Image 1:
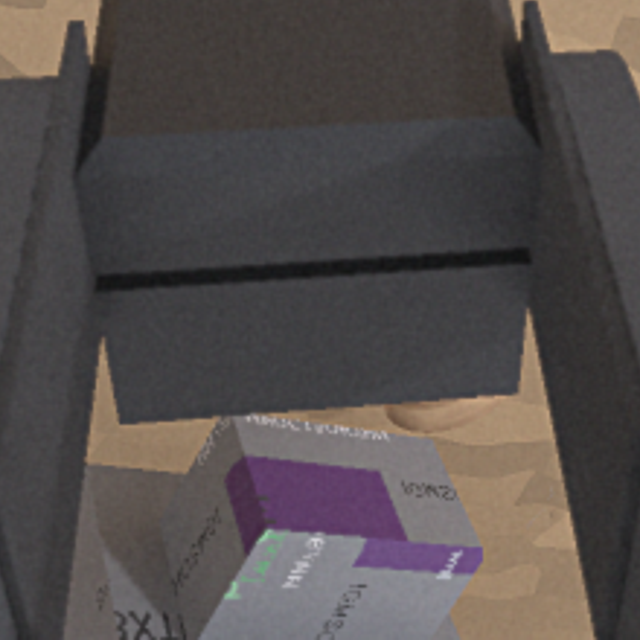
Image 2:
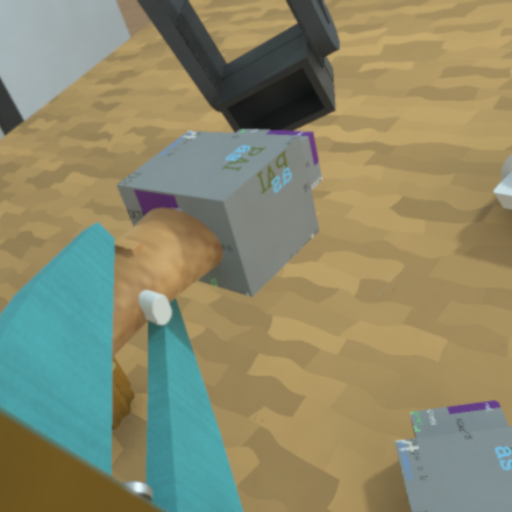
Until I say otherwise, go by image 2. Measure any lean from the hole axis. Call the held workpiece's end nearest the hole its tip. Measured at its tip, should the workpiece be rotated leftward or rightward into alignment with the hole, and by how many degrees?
Leftward, 33°
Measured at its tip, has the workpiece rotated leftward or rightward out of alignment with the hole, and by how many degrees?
Rightward, 33°
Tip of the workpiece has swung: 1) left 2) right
2
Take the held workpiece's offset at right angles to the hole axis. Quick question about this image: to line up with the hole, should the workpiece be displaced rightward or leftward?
It should be displaced leftward.
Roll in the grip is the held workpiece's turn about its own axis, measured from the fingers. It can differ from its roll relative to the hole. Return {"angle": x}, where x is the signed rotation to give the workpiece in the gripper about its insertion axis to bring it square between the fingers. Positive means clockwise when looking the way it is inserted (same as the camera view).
{"angle": -6}
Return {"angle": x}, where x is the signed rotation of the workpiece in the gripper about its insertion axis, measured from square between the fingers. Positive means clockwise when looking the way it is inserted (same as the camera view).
{"angle": 6}
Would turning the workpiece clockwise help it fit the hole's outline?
No.
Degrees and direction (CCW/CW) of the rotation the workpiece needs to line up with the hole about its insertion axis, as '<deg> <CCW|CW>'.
13 CCW
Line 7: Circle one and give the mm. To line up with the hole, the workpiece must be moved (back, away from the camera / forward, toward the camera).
Back, away from the camera, 1 mm
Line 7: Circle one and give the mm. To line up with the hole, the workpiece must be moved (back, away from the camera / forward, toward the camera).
Back, away from the camera, 1 mm
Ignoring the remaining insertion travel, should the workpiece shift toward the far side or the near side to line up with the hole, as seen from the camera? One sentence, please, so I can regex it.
It should shift toward the far side.
